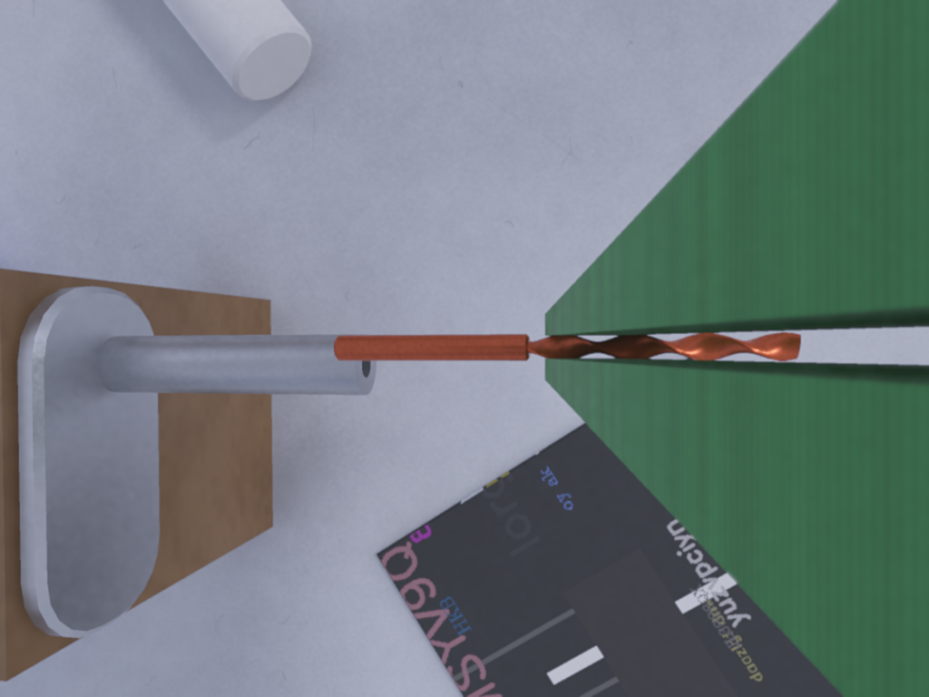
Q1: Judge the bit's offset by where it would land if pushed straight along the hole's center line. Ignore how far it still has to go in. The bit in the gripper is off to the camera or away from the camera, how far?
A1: To the camera, 15 mm.

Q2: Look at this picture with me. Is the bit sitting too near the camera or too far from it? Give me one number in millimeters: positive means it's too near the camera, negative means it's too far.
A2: +15 mm

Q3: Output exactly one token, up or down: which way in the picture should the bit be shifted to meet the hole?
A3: down

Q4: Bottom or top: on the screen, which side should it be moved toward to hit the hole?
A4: bottom

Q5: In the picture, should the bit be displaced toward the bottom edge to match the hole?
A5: Yes
